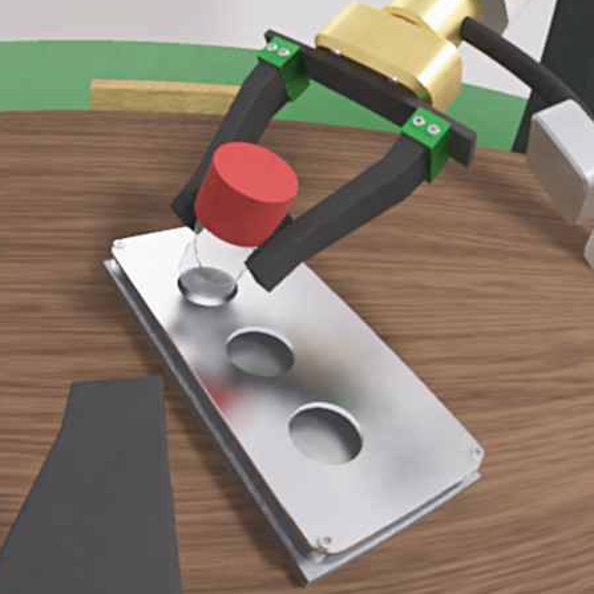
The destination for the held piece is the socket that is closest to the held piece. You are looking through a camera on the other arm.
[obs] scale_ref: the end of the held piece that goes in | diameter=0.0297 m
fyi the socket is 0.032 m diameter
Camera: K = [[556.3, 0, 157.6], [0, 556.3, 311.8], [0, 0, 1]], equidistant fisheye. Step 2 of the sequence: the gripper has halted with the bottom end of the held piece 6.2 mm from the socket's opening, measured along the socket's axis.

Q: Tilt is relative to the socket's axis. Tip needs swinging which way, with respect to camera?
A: Toward the camera.
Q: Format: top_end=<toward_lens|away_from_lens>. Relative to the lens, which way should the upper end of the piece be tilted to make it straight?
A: top_end=away_from_lens
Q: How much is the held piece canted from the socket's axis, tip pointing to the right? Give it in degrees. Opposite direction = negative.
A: -12
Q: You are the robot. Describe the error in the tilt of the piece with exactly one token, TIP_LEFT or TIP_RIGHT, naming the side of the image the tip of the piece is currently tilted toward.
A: TIP_LEFT
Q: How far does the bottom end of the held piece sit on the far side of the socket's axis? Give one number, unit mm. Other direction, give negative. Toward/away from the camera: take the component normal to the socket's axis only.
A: -1.6
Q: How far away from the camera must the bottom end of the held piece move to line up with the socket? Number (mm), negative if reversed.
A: 1.6
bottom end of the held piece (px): (206, 276)
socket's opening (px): (207, 284)
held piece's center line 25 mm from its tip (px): (222, 243)
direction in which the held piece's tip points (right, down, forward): [-0.24, 0.58, 0.78]
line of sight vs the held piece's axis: 44°
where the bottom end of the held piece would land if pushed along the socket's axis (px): (204, 286)
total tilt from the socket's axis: 17°
